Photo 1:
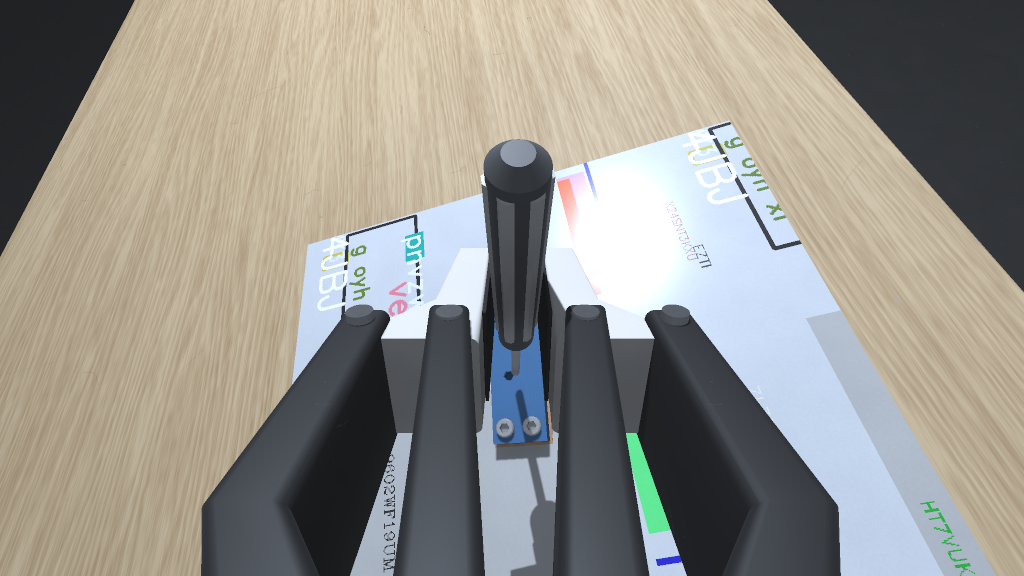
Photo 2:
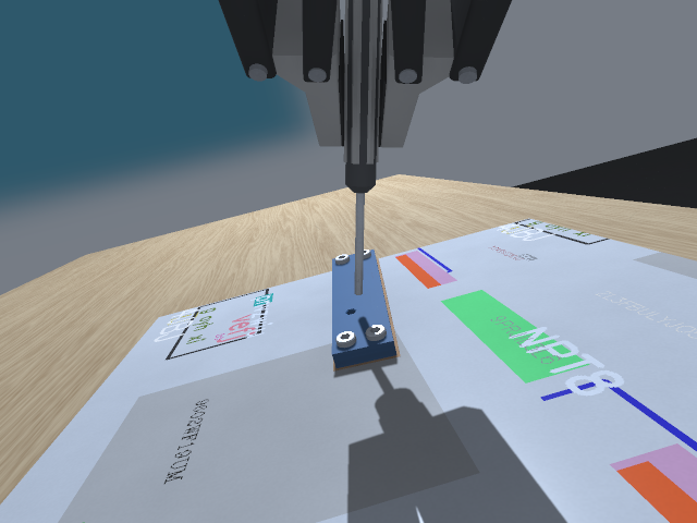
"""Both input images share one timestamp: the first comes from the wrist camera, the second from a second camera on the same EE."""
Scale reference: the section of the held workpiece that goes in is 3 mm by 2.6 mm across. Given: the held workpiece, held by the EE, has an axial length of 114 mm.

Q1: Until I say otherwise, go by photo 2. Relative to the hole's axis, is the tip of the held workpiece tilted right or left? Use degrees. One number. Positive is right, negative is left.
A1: -14.8
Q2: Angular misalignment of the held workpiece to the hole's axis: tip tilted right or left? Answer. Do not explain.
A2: left
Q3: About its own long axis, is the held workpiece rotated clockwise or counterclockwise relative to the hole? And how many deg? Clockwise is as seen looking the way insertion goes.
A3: Unclear from this view: somewhere between 29.0° clockwise and 3.0° counterclockwise. I'd look again from closer, or from another side.
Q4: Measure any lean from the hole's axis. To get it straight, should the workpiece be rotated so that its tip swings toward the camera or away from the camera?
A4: Away from the camera
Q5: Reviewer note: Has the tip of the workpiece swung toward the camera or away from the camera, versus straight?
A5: The tip has swung 4.6° toward the camera.
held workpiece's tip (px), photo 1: (515, 372)
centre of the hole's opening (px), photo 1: (508, 376)
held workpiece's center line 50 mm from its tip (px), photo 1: (516, 321)
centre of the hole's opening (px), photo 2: (350, 311)
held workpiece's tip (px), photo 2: (358, 294)
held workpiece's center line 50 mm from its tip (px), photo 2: (361, 154)
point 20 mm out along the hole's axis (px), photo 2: (337, 263)
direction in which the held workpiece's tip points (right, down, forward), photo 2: [-0.01, 0.95, 0.31]
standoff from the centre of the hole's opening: 6.3 mm
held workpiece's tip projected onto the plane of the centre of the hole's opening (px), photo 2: (362, 308)
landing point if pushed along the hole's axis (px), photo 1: (519, 374)
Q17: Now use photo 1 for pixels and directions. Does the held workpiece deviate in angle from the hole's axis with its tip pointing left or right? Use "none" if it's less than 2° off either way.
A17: left
